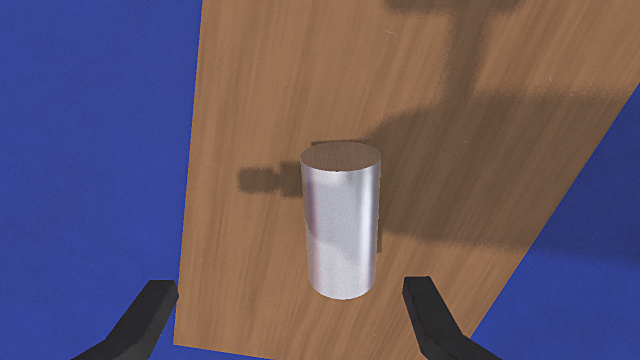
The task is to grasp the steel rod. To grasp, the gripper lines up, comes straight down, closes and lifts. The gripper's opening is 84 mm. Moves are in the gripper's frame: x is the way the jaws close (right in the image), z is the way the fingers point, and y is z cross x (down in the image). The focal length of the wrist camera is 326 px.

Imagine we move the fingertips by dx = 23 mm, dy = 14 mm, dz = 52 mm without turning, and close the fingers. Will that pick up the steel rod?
No.

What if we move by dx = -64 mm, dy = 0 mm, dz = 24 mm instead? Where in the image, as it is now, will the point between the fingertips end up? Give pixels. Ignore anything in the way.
[147, 248]

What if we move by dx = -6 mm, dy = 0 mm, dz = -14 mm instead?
[268, 319]

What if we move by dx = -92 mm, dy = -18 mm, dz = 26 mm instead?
[71, 212]
